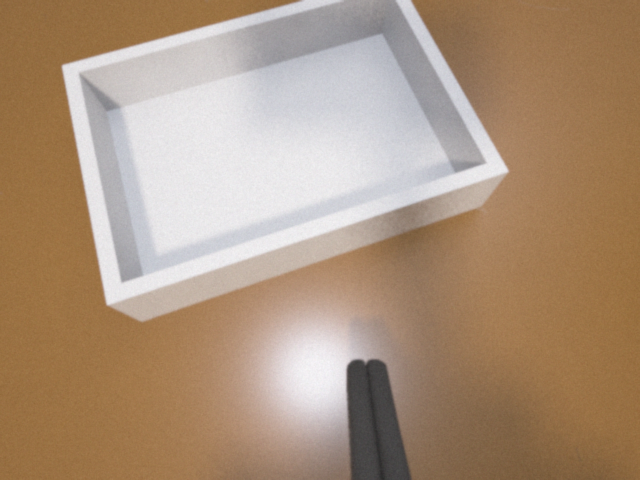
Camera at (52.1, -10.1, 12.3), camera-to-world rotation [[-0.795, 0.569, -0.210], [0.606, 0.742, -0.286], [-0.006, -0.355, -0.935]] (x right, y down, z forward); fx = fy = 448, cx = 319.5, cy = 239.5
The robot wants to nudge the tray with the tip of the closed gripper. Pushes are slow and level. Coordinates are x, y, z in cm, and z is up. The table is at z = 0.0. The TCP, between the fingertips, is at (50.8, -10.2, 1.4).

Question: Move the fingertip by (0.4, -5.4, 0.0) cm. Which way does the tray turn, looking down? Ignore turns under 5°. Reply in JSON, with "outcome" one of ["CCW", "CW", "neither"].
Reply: {"outcome": "CW"}

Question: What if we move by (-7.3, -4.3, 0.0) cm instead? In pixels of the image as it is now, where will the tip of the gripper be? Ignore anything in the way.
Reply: (462, 93)

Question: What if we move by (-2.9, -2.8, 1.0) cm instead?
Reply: (387, 198)

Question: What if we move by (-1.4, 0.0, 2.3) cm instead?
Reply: (430, 316)
